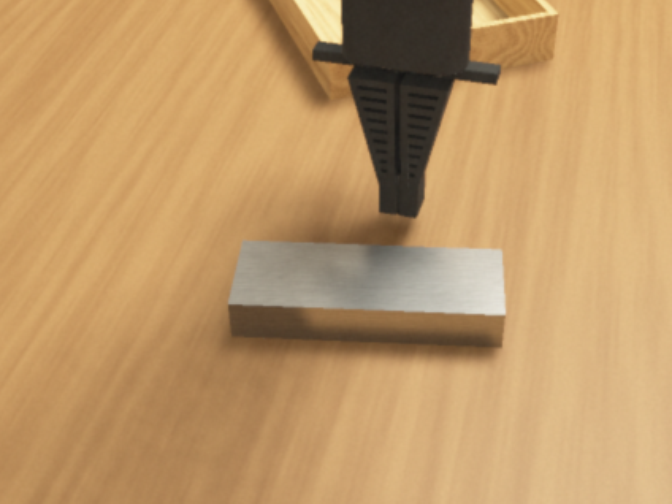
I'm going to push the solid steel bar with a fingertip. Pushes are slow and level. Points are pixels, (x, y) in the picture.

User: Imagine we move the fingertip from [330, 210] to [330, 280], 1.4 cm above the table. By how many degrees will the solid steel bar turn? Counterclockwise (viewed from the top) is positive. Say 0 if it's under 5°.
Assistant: 21

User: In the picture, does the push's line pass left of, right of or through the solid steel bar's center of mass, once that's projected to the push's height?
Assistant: Left of it

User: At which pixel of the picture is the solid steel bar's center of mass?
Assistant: [368, 292]

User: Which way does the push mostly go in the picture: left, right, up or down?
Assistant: down
